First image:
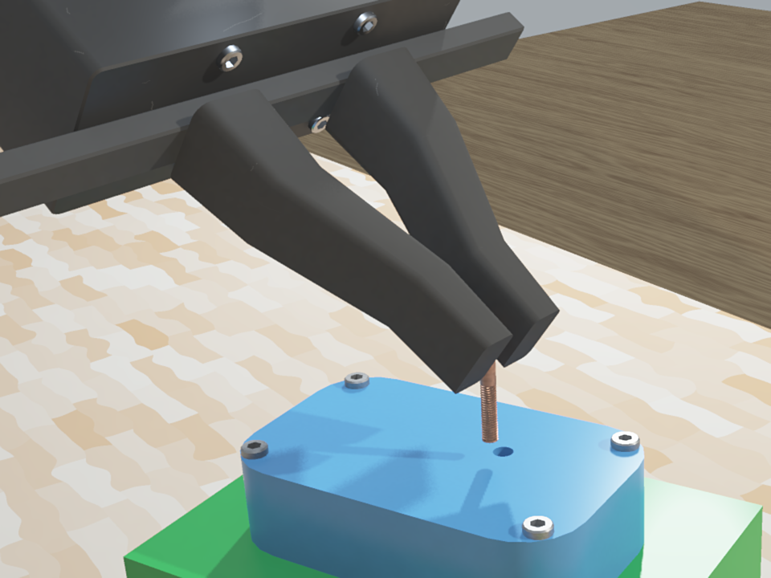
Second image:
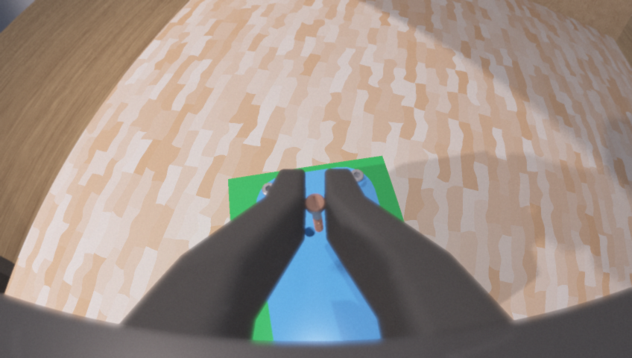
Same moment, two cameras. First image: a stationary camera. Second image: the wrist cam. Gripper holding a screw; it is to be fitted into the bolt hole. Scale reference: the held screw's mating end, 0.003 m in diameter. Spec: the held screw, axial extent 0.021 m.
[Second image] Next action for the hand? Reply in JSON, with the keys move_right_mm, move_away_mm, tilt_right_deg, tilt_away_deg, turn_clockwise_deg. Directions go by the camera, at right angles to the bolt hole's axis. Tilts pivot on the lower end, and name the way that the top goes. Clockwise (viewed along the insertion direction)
{"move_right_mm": -3.2, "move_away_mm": 0.2, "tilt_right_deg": 4, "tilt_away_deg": 2, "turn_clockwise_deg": 0}
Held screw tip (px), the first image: (490, 440)
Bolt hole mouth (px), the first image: (503, 451)
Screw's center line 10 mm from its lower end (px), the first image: (488, 388)
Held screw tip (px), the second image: (319, 228)
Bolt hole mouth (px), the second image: (309, 231)
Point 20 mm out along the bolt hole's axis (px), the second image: (308, 206)
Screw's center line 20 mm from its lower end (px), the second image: (315, 203)
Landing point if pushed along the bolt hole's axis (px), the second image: (319, 232)
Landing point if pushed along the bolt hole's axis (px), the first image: (490, 458)
